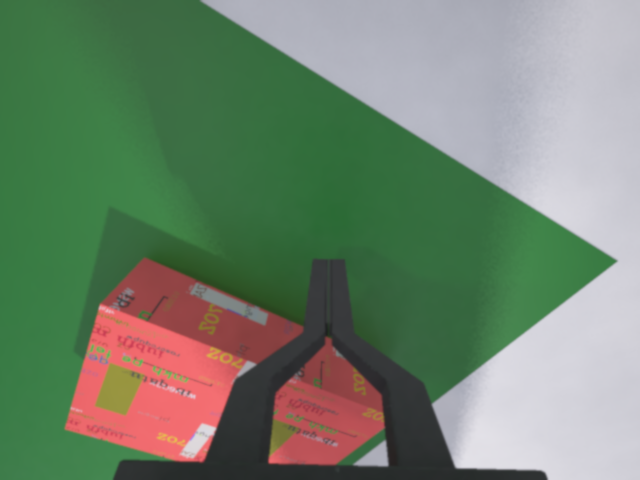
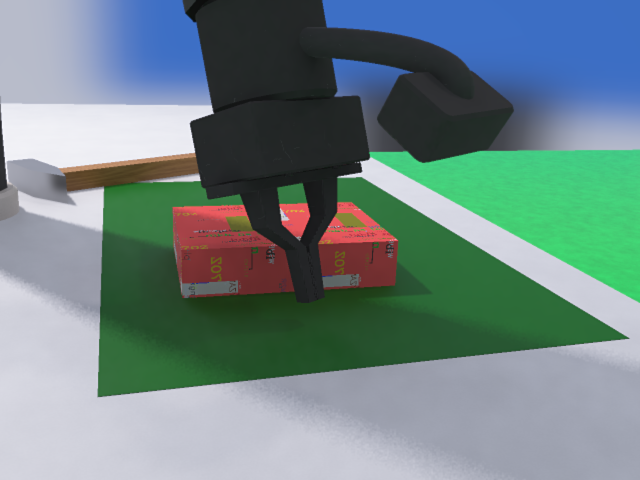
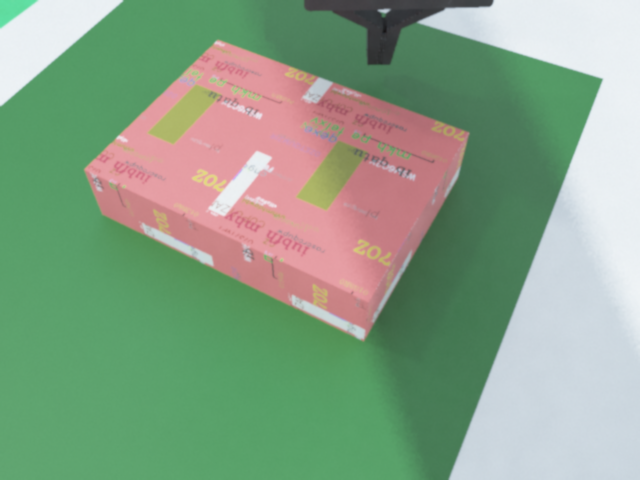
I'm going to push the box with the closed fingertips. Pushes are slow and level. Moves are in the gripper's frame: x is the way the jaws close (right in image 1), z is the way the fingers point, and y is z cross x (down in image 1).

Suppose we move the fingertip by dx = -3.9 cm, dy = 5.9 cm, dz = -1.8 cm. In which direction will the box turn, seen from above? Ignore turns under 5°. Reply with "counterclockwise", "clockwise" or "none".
none

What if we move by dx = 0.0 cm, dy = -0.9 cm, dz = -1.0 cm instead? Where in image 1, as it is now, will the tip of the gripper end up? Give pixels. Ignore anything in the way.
(328, 274)

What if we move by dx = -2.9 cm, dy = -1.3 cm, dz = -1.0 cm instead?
(242, 265)

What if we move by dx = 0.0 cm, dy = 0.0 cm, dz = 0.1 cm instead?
(328, 264)
